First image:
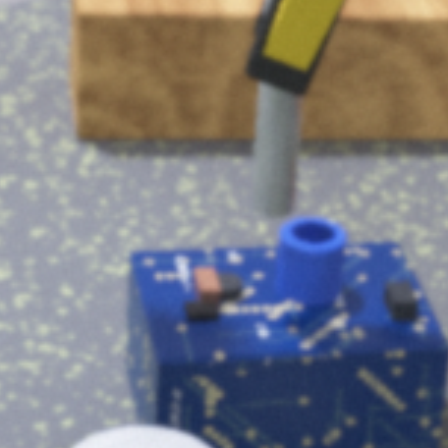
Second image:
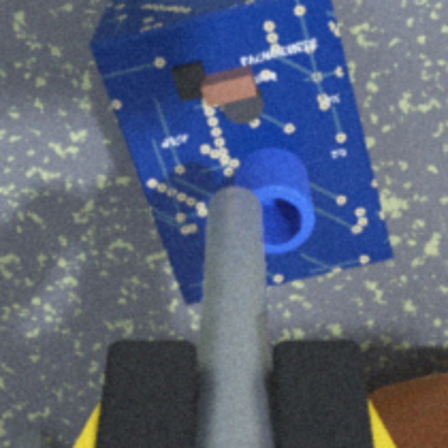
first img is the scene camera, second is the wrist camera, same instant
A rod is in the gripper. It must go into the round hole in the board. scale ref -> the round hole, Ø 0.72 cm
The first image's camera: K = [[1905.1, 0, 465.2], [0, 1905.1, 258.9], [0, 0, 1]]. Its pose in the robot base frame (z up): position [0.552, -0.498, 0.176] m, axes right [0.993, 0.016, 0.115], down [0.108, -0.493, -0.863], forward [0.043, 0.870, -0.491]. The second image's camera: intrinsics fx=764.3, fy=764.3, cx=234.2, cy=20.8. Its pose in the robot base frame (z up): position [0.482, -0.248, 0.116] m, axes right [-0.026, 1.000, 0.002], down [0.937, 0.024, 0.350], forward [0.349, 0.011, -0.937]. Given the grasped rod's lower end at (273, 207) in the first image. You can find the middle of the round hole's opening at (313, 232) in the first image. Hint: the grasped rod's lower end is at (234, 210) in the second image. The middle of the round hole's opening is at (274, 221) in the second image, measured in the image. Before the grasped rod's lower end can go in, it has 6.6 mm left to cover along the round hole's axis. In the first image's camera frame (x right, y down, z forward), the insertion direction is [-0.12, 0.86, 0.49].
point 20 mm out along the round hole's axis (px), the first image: (323, 115)
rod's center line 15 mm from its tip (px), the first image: (279, 116)
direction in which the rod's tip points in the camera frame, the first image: [-0.11, 0.86, 0.49]
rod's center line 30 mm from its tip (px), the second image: (234, 425)
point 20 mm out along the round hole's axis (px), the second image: (284, 336)
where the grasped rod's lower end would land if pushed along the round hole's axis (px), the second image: (234, 179)
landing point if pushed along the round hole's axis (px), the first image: (270, 245)
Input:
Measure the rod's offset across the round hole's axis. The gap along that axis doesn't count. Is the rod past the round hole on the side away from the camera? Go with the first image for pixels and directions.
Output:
No
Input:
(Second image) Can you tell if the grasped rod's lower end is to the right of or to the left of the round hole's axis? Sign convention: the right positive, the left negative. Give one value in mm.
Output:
-4.8
